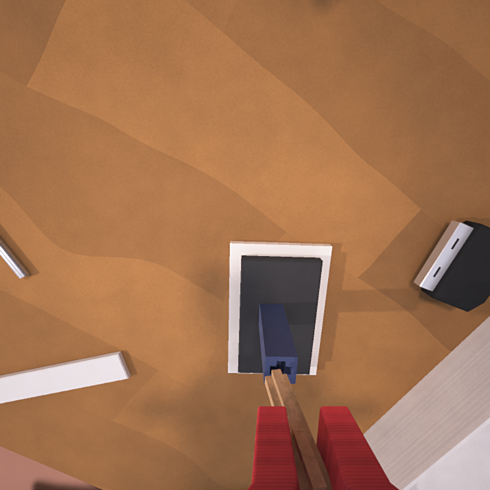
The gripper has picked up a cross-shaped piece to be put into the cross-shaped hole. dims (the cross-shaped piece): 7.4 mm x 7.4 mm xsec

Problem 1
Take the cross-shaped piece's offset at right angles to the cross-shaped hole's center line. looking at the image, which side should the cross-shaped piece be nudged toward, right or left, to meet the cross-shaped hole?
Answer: right

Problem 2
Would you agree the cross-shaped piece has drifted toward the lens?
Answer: Yes

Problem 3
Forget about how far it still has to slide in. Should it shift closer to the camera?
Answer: No

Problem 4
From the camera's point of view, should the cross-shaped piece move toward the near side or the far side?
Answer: Toward the far side.

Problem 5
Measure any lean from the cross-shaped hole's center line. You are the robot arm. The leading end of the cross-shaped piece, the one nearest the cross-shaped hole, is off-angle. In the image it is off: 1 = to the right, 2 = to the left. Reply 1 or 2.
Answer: 2

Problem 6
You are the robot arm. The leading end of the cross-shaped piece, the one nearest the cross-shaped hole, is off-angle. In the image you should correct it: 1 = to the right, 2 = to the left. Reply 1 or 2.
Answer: 1

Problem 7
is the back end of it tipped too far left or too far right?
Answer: right

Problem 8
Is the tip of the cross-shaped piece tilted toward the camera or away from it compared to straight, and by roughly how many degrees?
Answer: Toward the camera, 3°

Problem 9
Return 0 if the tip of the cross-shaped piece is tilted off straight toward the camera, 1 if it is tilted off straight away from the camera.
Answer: 0

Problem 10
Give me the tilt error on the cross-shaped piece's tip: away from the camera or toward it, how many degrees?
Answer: Toward the camera, 3°
